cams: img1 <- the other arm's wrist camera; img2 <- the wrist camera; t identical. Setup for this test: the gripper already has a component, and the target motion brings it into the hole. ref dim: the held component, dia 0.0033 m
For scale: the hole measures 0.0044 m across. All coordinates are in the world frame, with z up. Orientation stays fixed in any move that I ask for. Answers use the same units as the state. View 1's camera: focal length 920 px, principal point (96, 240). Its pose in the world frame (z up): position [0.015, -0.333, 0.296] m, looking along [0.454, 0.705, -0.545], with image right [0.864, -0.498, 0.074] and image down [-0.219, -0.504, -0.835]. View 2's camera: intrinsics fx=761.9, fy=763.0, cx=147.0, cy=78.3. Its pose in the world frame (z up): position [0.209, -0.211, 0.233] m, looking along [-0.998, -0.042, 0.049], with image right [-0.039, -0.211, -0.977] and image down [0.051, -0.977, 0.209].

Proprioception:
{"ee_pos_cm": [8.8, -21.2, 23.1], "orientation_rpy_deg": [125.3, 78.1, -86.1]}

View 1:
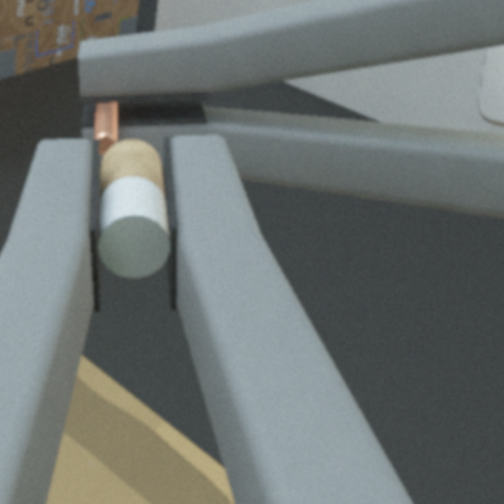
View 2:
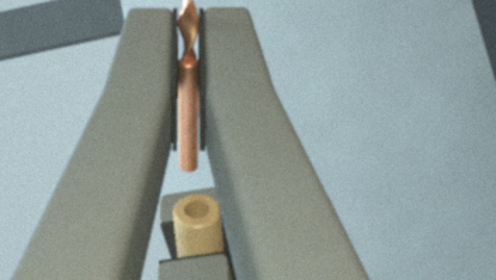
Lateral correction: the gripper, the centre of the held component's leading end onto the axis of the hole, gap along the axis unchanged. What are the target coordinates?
[9.1, -21.4, 23.1]

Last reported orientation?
[125.3, 78.1, -86.1]
